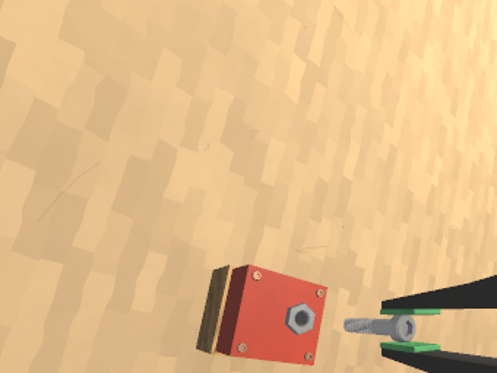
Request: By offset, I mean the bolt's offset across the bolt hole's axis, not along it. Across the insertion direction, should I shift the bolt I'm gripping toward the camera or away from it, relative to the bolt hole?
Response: I should shift it toward the camera.

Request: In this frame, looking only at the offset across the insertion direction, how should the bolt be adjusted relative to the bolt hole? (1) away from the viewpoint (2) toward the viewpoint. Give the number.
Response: 2

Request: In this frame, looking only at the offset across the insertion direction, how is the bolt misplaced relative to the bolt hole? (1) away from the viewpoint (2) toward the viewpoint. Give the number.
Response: 1

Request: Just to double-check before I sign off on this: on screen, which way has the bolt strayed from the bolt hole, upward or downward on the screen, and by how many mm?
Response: Downward, 2.2 mm

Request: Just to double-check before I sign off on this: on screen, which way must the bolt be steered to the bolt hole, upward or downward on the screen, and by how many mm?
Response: Upward, 2.2 mm

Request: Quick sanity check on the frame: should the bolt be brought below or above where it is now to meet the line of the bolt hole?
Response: Above
